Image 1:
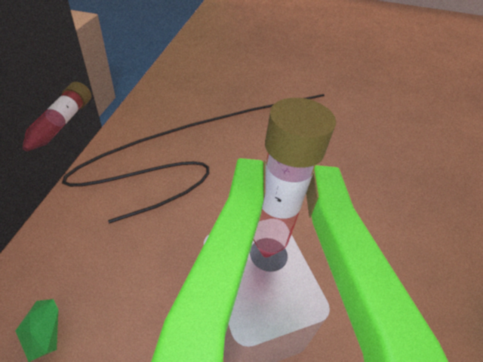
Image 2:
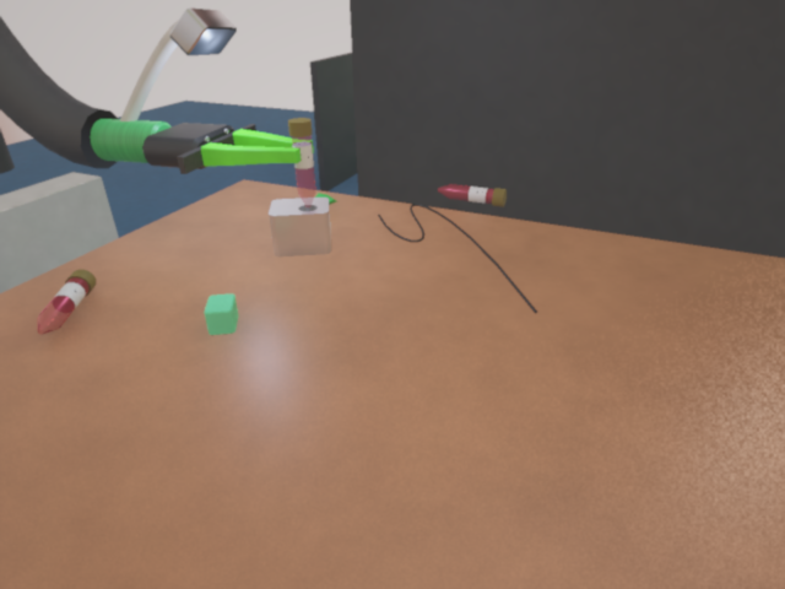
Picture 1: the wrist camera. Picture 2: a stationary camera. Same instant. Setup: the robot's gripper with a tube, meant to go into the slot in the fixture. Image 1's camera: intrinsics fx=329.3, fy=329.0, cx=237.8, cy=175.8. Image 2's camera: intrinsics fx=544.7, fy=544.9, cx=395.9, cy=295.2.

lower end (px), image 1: (266, 253)
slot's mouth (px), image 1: (268, 254)
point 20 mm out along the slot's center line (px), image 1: (275, 230)
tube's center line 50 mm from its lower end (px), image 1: (284, 186)
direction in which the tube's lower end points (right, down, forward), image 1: [-0.08, 0.69, 0.72]
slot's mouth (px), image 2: (308, 208)
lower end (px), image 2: (308, 207)
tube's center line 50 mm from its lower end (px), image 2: (303, 156)
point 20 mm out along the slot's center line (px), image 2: (306, 188)
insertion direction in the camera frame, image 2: [0.01, 0.87, 0.50]
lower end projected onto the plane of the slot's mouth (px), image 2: (308, 207)
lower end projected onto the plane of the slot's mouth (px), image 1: (265, 253)
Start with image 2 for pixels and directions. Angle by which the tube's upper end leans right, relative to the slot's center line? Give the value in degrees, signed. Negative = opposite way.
-1
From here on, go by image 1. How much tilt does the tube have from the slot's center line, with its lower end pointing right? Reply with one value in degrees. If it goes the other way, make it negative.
0
